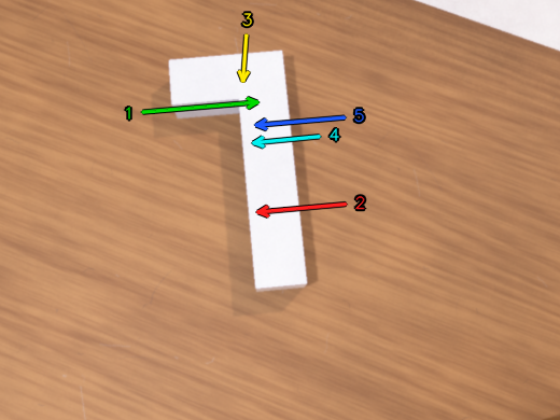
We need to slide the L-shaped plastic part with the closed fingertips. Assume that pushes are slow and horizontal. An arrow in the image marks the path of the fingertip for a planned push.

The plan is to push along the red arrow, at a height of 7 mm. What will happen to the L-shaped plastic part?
It slides, and turns clockwise by about 25° (seen from above).
